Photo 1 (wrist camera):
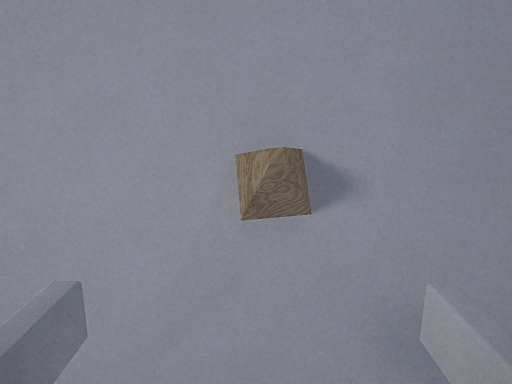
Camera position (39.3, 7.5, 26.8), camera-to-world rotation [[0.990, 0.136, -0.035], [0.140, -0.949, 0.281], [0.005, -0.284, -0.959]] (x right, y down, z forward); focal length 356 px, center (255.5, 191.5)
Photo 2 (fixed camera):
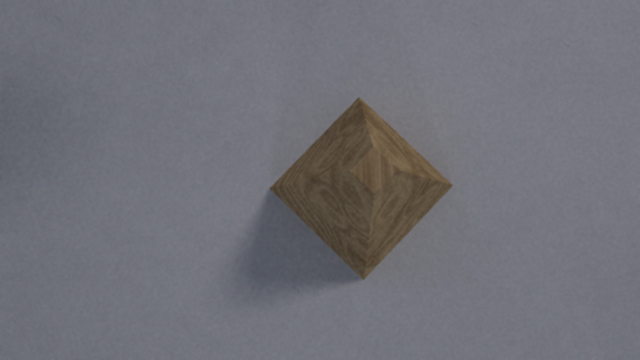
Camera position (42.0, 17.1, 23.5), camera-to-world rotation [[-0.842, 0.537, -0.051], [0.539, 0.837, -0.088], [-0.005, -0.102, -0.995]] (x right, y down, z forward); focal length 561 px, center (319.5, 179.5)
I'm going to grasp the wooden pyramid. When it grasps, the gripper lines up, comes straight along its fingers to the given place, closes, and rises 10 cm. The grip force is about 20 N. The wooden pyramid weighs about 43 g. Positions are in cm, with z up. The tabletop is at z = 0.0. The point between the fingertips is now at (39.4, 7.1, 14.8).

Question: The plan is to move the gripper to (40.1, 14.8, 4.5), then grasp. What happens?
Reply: A finger catches its edge, and pushes it aside.

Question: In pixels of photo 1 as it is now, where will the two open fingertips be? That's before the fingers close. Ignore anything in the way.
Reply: (200, 184) and (363, 185)

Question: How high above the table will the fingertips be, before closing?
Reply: 4.5 cm
